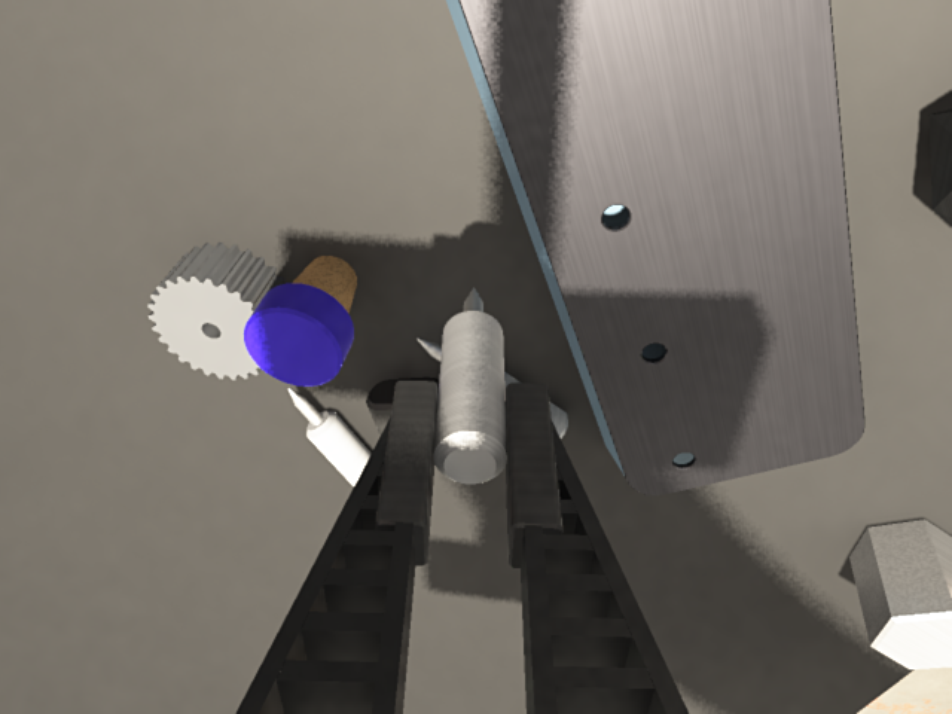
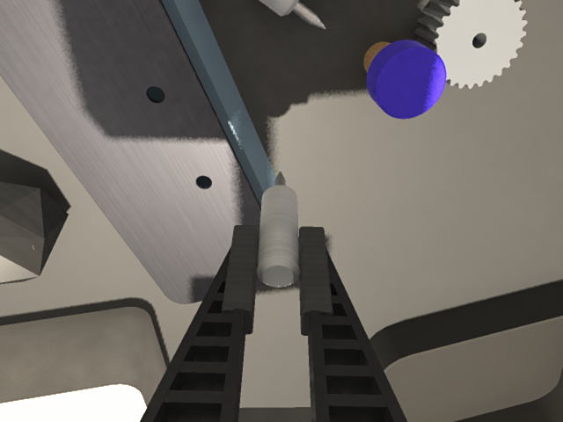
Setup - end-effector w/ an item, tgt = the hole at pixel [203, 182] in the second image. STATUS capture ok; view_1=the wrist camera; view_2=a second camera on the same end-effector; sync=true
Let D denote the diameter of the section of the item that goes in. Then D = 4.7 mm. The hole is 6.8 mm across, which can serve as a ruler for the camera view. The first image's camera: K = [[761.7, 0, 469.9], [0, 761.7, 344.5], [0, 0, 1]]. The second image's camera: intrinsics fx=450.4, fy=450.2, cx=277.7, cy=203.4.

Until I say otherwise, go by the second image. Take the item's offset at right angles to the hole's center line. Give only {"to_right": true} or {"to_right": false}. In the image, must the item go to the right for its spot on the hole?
{"to_right": false}
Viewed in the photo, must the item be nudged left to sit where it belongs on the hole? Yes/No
Yes
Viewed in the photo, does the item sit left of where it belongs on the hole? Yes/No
No
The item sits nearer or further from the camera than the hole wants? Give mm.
Nearer, 19.4 mm.
